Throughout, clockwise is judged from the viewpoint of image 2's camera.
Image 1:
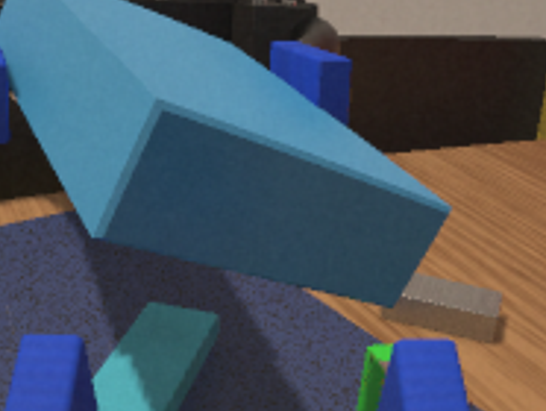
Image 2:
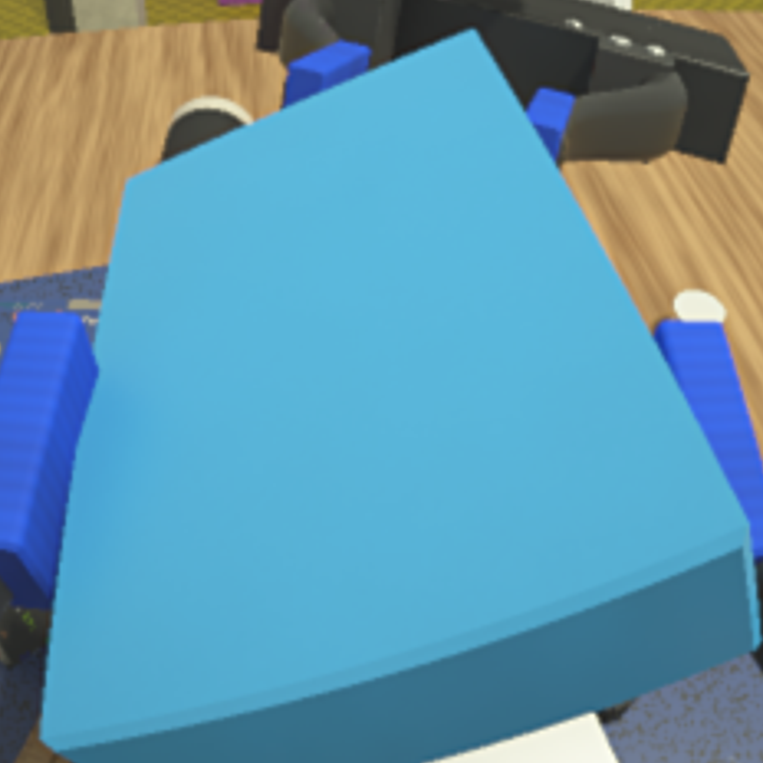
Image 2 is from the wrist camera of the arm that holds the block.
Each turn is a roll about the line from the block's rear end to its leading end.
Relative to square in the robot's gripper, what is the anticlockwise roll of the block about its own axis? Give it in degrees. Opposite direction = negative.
23
